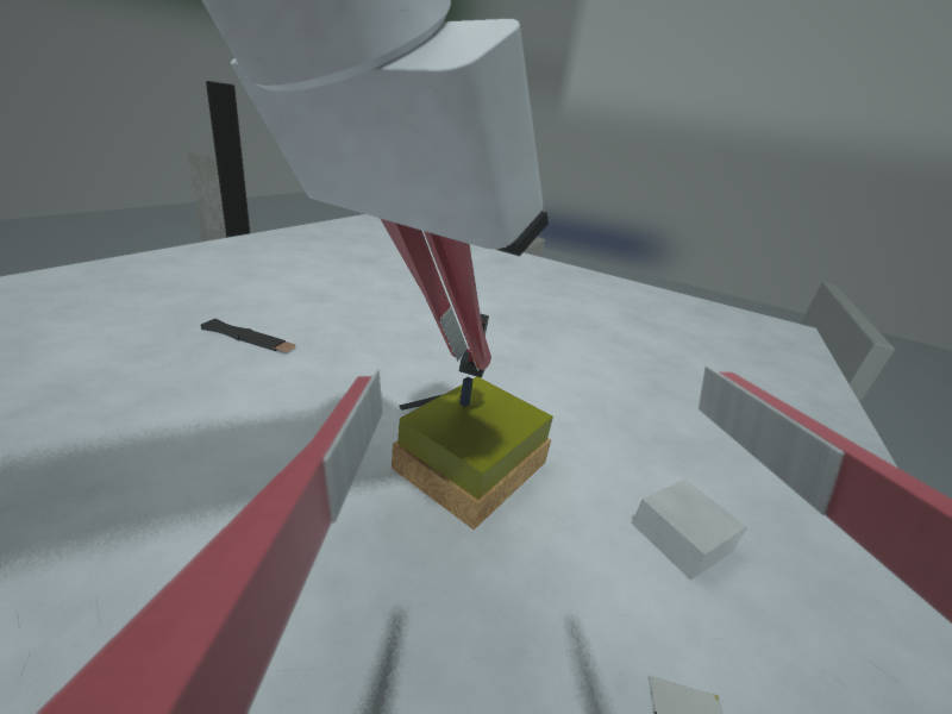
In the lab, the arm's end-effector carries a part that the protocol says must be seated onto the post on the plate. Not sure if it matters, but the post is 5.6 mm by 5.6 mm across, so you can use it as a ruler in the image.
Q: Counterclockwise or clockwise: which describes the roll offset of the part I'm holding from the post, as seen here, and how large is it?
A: Counterclockwise, 25.3°.
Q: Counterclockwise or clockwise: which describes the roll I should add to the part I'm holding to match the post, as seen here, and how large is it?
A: Clockwise, 25.3°.
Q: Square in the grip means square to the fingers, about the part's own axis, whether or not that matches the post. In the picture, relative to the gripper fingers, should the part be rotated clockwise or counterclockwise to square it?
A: It should be rotated clockwise.
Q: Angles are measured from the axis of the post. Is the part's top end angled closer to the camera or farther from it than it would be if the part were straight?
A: It's angled closer to the camera.
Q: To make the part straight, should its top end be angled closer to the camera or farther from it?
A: It should be angled farther from the camera.
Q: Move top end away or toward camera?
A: away
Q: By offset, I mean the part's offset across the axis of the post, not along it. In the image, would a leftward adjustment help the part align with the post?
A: Yes
